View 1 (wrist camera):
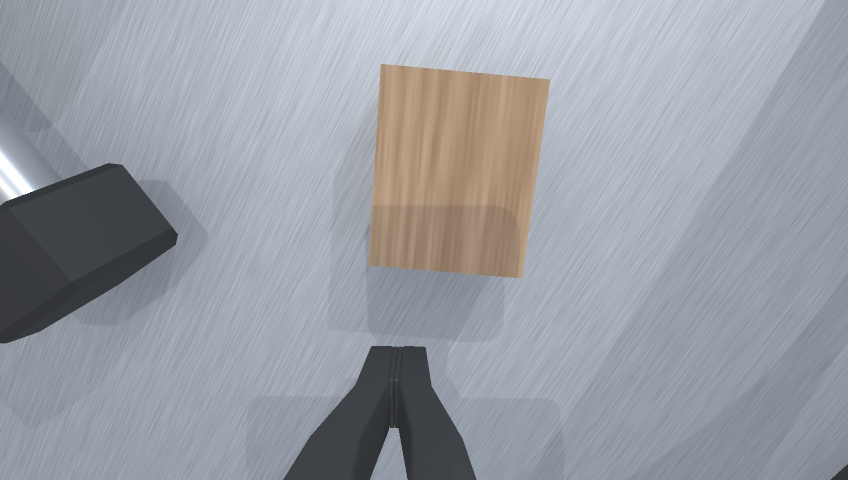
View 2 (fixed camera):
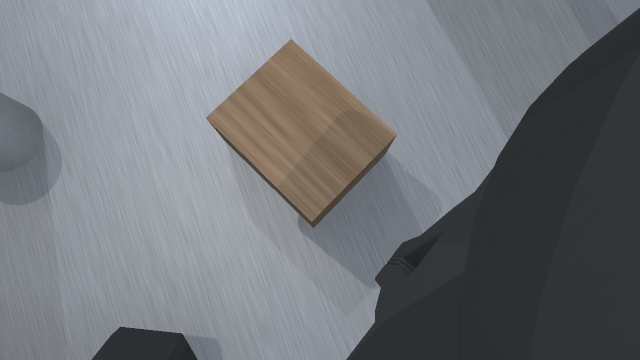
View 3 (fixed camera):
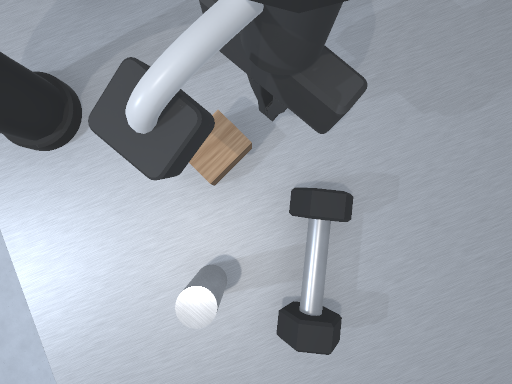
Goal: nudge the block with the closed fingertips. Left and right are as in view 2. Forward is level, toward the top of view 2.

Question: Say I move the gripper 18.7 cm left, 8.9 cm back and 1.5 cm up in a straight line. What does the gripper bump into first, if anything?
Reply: The dumbbell
